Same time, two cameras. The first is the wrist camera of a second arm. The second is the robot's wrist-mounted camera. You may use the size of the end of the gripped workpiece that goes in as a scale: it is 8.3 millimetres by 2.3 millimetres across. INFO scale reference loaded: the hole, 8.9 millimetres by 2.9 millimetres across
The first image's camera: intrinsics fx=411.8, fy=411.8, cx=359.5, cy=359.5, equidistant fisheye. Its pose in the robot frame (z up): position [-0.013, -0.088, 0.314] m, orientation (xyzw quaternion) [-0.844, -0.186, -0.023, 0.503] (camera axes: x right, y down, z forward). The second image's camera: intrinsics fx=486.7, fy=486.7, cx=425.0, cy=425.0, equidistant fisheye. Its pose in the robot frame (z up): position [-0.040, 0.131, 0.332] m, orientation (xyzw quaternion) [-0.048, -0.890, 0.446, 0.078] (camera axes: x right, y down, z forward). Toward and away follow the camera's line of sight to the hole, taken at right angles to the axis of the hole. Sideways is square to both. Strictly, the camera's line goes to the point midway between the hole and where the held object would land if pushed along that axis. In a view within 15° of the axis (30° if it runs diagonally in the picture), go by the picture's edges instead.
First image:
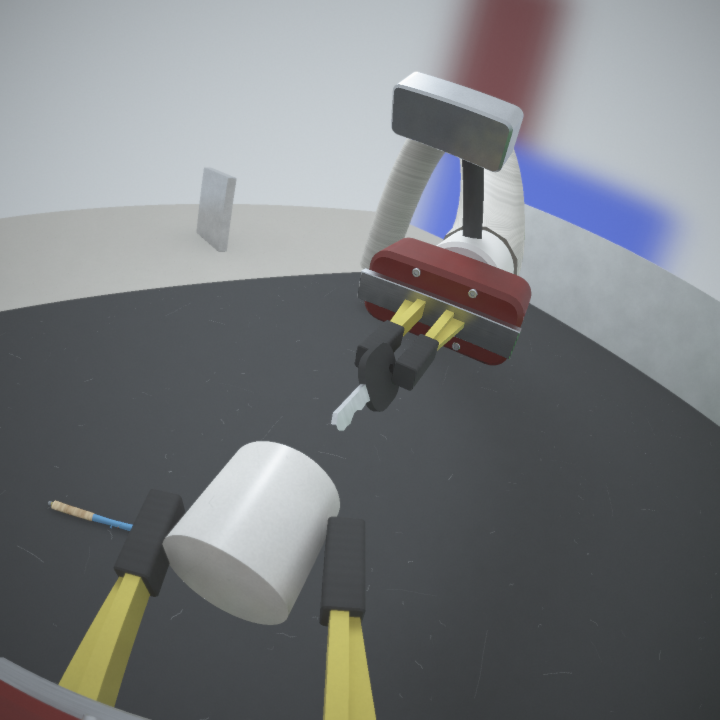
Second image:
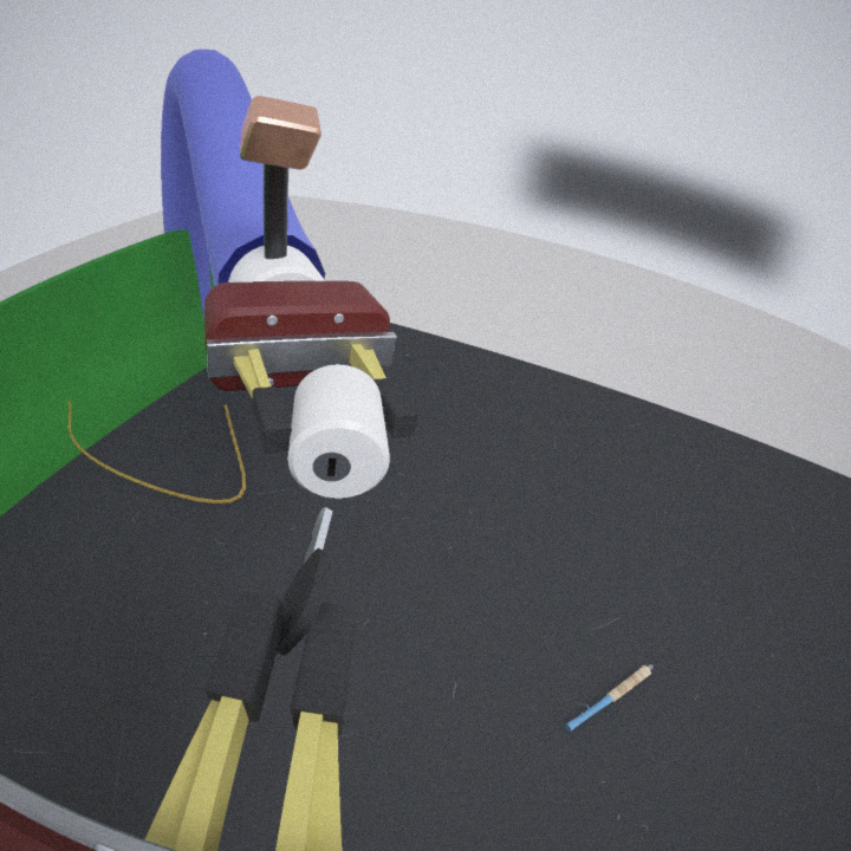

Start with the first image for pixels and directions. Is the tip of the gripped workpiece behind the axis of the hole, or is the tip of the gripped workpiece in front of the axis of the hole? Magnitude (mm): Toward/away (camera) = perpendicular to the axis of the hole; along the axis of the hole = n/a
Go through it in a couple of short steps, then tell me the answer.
The first image: leading end at (334, 427), hole at (293, 489)
The second image: leading end at (324, 511), hole at (331, 467)
Let g be the gap along the axis, d the offset away from the first image's camera, and s the offset to the right in the first image
s ≈ 0.7 mm
In the first image it looks 27.1 mm out along the axis: 0.79 g - 0.62 d = 27.1
In the second image it looks 14.0 mm out along the axis: 0.65 g + 0.73 d + 0.18 s = 14.0
Solving: g = 29.0 mm, d = -6.8 mm
Answer: 6.8 mm in front
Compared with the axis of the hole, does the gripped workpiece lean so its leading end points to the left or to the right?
Left
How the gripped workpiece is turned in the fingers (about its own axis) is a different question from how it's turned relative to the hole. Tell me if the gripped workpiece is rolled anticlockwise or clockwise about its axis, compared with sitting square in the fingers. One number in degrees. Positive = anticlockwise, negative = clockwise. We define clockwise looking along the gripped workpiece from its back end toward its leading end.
-27
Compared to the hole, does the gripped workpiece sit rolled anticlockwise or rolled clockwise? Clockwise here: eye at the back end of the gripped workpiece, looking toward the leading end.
Clockwise
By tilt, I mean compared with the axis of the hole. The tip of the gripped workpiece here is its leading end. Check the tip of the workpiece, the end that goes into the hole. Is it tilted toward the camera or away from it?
Away from it
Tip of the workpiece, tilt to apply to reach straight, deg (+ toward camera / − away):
9°
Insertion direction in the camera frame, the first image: [-0.29, 0.44, -0.85]
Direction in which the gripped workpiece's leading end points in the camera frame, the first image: [-0.48, 0.46, -0.75]
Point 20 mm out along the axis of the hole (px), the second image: (332, 506)
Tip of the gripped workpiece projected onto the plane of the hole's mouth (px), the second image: (324, 453)
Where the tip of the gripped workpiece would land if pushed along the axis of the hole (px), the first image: (302, 479)
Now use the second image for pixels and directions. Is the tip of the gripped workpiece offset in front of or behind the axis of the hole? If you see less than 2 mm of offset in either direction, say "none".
In front
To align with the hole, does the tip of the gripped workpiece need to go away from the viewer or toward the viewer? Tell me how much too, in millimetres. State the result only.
6.6 mm away
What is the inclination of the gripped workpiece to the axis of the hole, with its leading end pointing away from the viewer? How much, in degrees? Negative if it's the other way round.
6
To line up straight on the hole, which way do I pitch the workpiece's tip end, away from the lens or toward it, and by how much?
Toward the lens, 6°
